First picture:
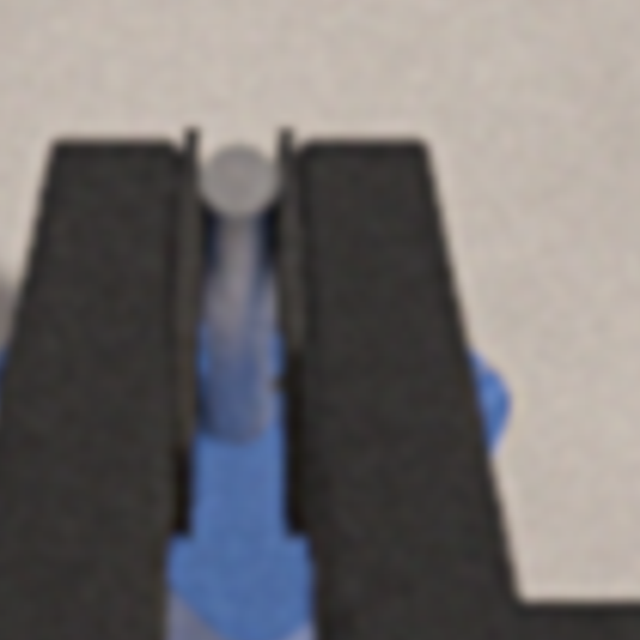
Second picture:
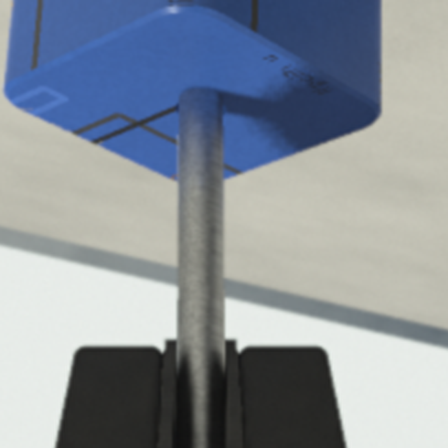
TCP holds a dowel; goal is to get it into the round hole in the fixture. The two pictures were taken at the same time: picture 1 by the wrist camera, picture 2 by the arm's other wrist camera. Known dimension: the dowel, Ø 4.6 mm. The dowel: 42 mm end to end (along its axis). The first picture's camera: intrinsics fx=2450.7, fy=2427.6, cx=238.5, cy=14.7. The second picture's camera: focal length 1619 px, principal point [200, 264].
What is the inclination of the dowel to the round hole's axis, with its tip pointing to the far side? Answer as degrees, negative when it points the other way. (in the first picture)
3.3
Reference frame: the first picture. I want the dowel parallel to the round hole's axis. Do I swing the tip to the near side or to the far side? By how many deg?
3.3 degrees to the near side
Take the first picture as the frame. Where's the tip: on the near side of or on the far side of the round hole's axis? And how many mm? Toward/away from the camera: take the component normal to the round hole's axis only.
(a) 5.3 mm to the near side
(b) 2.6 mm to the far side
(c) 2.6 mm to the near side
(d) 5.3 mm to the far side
c
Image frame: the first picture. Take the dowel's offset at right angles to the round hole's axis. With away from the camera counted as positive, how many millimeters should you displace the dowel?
2.6 mm
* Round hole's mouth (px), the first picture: [238, 384]
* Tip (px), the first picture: [239, 416]
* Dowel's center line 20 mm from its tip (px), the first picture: [239, 317]
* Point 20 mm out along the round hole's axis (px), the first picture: [252, 269]
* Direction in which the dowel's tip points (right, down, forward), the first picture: [0.00, 0.48, 0.88]
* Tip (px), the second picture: [200, 99]
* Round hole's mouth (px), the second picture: [201, 109]
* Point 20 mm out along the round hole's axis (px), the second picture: [191, 290]
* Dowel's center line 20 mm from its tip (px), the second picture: [200, 279]
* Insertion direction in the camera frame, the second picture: [0.04, -0.93, 0.37]
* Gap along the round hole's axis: 0.3 mm
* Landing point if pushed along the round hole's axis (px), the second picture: [200, 97]
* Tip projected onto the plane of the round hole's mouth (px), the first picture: [238, 418]
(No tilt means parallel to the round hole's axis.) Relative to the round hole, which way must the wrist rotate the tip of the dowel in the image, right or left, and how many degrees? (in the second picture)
Right, 2.5 degrees
